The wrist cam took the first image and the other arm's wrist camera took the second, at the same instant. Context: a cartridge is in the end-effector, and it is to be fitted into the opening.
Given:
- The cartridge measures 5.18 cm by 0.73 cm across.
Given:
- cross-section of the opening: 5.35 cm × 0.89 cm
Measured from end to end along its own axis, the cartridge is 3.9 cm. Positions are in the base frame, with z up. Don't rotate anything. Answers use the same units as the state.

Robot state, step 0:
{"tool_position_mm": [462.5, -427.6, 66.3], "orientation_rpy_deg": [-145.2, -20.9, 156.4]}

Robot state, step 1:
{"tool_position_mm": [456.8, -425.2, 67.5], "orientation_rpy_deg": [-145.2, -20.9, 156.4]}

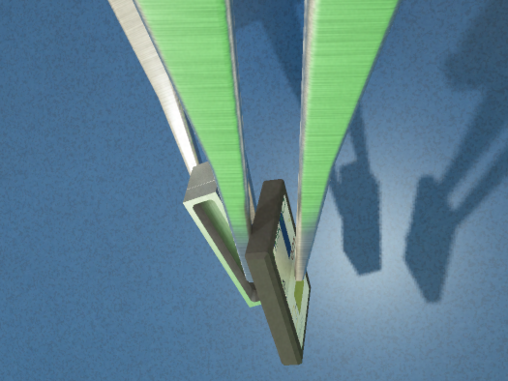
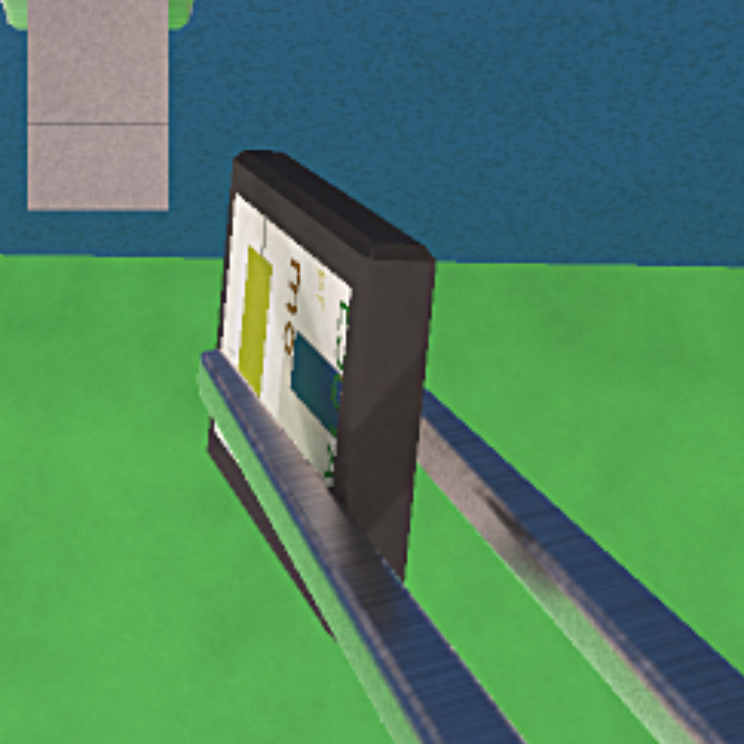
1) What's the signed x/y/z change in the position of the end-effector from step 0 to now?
[-5.7, 2.4, 1.2]
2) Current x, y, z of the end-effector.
[456.8, -425.2, 67.5]
